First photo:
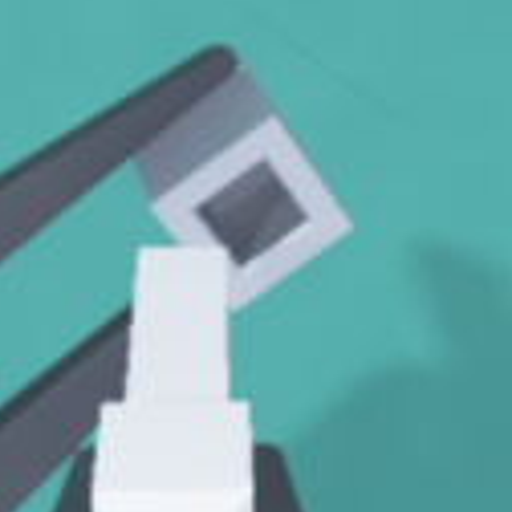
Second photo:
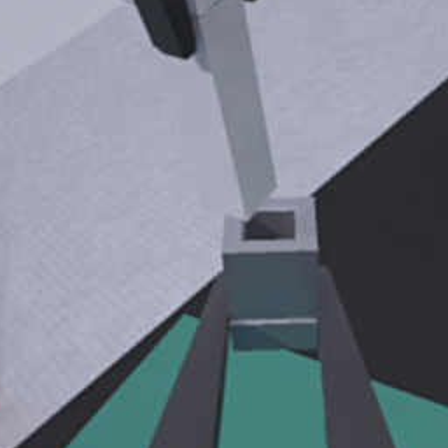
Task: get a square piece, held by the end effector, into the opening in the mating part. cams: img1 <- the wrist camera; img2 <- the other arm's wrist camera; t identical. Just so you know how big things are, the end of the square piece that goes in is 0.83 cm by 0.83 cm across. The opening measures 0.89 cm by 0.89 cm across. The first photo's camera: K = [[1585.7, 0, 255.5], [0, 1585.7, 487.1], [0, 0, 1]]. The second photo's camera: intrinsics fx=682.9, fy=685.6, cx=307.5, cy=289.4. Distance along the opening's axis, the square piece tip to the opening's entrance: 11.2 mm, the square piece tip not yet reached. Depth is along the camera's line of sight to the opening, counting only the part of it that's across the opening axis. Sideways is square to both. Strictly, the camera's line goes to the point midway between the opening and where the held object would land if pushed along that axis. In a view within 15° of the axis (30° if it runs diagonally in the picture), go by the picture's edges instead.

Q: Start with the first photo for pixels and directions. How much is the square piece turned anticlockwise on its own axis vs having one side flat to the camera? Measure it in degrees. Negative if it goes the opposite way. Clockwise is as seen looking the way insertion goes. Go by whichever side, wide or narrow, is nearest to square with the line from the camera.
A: 3

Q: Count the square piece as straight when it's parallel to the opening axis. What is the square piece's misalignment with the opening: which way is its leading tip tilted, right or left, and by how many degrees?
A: Right, 10 degrees

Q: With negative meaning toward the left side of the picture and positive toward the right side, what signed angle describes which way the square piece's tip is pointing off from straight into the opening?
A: +10°

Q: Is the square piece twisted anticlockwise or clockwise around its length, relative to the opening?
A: clockwise
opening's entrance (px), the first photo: [253, 216]
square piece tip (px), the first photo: [183, 284]
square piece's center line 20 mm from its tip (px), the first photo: [180, 385]
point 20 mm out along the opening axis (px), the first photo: [295, 301]
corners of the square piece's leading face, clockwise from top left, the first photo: [139, 247], [224, 246], [225, 321], [143, 322]
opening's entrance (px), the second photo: [269, 223]
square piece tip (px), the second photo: [240, 197]
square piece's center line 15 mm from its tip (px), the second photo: [220, 114]
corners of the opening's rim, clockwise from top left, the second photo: [244, 209], [294, 208], [295, 238], [243, 239]
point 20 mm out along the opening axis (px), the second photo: [263, 116]
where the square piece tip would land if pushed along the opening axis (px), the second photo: [245, 255]
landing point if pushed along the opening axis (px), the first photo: [165, 238]
